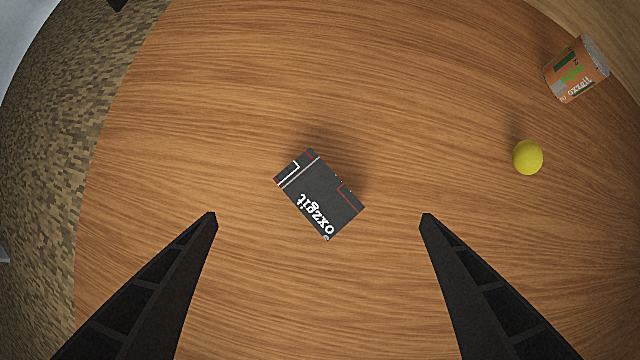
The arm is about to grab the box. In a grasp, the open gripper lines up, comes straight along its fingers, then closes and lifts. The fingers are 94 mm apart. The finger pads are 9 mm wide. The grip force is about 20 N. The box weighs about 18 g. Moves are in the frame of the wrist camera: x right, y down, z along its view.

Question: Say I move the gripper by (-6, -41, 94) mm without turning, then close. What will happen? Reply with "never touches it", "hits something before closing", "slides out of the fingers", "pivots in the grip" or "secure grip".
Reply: slides out of the fingers

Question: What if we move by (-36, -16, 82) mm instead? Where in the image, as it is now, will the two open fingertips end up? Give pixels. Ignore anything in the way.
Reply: (217, 183) and (333, 183)

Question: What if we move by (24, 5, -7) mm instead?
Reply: (262, 235) and (469, 230)
